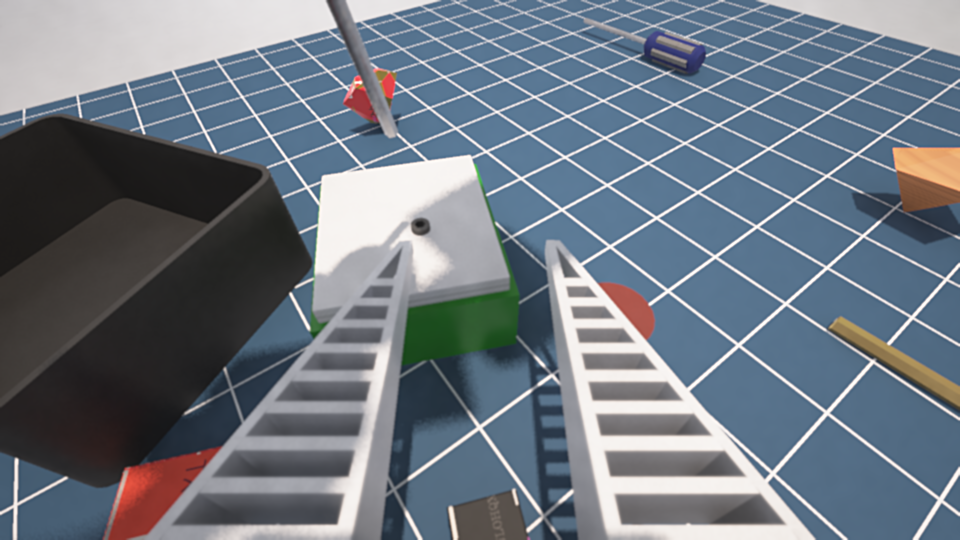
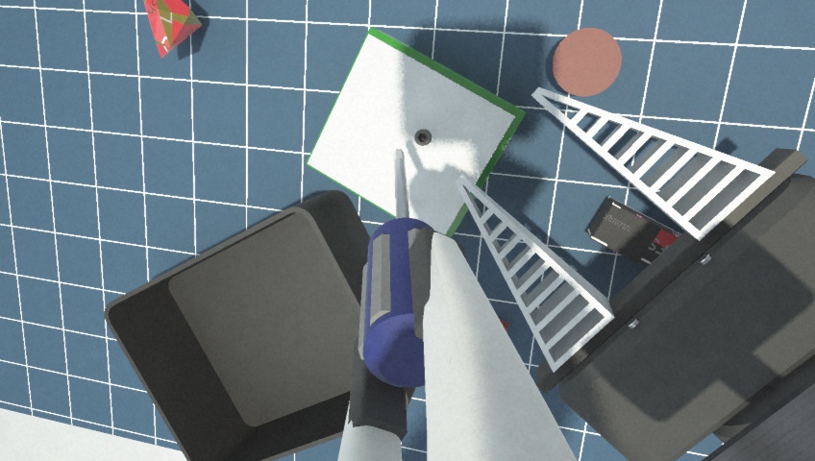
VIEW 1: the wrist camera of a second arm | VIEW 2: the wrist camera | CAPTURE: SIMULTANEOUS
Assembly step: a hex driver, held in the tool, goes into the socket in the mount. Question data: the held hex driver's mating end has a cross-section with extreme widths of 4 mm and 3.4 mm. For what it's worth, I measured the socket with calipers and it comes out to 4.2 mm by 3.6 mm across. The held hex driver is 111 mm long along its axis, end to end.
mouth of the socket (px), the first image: (420, 224)
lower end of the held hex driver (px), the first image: (391, 133)
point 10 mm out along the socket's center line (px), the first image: (416, 203)
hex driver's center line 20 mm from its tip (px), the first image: (370, 83)
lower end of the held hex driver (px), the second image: (398, 153)
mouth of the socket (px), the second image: (422, 137)
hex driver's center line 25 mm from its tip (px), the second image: (400, 180)
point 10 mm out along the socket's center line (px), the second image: (417, 139)
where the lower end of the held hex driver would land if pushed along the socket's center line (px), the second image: (420, 145)
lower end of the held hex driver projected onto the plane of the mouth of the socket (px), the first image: (410, 226)
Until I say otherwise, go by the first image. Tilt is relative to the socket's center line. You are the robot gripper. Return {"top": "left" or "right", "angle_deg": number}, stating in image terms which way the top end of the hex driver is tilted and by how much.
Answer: {"top": "left", "angle_deg": 7}
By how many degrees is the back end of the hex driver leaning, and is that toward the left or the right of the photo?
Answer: 7°, toward the left.
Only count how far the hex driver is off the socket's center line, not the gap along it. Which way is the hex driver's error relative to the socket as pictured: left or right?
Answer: Left
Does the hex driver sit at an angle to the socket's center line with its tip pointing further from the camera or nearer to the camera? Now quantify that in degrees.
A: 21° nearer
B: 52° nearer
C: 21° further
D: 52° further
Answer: C
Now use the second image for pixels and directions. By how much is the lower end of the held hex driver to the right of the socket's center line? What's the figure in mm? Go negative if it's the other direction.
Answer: -1.0
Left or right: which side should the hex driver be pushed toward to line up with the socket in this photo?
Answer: right
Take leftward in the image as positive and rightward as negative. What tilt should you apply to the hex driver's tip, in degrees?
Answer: -15°
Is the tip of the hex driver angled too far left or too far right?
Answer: Too far left
